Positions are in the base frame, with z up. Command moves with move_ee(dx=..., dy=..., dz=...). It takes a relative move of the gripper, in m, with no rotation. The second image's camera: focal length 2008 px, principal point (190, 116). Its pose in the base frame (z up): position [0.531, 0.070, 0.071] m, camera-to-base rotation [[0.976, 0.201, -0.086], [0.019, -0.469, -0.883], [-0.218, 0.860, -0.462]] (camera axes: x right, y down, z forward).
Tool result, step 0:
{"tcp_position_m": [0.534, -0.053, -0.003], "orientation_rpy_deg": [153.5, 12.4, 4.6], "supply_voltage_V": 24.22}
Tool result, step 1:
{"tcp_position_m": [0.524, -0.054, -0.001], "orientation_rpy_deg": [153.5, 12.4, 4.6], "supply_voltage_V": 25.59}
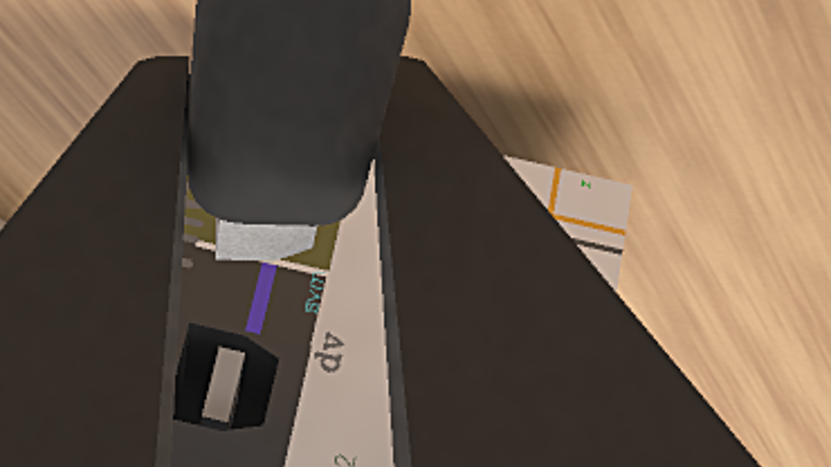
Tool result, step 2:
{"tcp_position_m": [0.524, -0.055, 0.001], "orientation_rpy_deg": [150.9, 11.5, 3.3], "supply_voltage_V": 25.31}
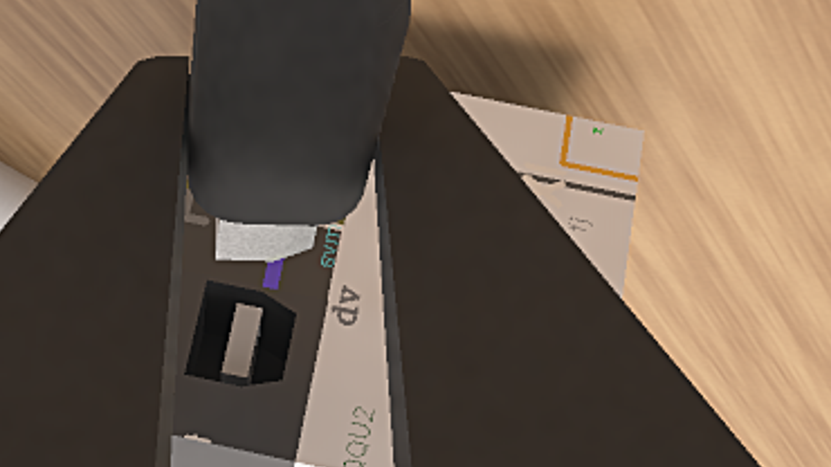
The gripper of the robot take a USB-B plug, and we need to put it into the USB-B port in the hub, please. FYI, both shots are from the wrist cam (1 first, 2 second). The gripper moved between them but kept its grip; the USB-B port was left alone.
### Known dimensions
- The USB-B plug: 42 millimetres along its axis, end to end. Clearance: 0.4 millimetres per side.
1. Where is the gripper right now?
[0.524, -0.055, 0.001]

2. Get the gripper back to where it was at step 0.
move_ee(dx=0.010, dy=0.002, dz=-0.004)
